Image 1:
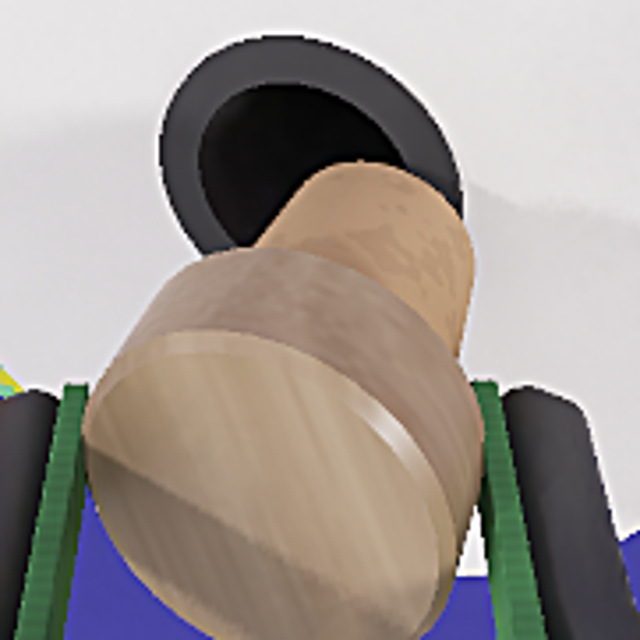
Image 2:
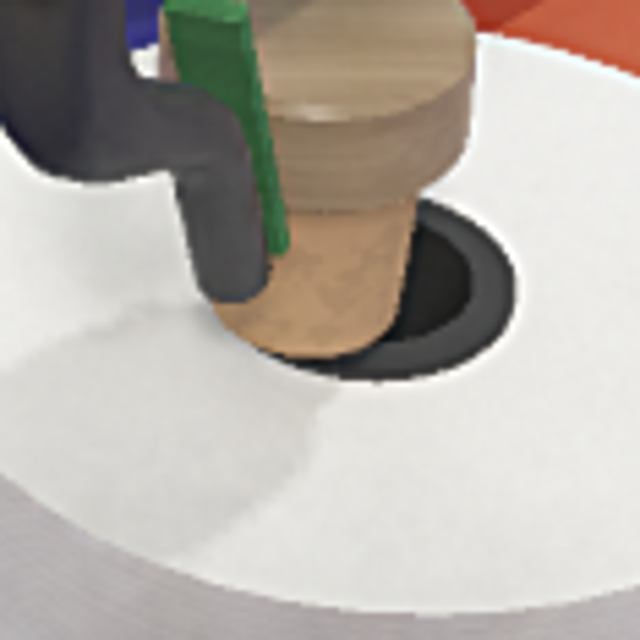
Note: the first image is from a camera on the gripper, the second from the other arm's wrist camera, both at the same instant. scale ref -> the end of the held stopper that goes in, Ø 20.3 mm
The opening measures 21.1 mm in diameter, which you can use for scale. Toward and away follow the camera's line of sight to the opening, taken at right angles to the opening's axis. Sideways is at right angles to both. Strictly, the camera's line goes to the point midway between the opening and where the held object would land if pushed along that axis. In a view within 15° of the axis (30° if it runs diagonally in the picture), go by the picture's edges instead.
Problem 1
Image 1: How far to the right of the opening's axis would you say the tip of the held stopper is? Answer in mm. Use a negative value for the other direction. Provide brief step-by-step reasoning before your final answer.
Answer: Tip at [379, 248], opening at [303, 185]
Gap along the axis ≈ 1.7 mm
Pushed straight in, it lands at [384, 237]
Its miss has a component of 95.5 px to the right
Scale that way ≈ 11.16 px/mm
Offset = 95.5 / 11.16 = 8.6 mm
=> 8.6
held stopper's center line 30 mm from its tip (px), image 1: [258, 508]
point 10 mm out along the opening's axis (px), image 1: [264, 252]
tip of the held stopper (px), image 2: [303, 298]
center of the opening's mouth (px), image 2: [364, 274]
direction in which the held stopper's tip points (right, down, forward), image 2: [0.00, 0.86, 0.52]
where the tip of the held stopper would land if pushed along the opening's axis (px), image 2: [303, 312]
